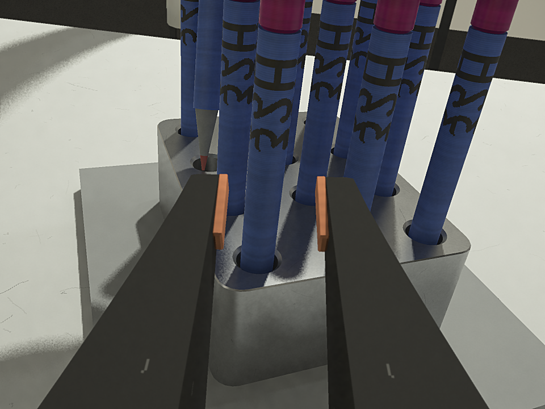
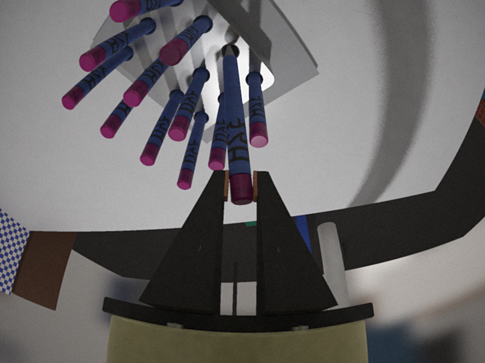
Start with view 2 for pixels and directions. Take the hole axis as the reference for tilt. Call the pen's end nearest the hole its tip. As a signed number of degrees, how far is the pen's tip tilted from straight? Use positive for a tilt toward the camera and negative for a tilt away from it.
+16°
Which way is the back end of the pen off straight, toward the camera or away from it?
Away from the camera, by 16°.
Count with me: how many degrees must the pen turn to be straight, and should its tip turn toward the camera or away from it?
16 degrees, away from the camera.
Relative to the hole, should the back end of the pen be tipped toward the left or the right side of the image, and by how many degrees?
Toward the left side, 10 degrees
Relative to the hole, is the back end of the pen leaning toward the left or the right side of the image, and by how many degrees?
Toward the right side, 10 degrees
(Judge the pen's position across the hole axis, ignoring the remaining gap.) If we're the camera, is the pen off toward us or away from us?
toward us
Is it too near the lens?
Yes
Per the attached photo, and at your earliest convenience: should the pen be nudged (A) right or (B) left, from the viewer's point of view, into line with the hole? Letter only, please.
A
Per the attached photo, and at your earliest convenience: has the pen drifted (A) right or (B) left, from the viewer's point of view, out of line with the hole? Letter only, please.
B
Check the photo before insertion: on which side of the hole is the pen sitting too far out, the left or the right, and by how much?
The left, 2.9 mm
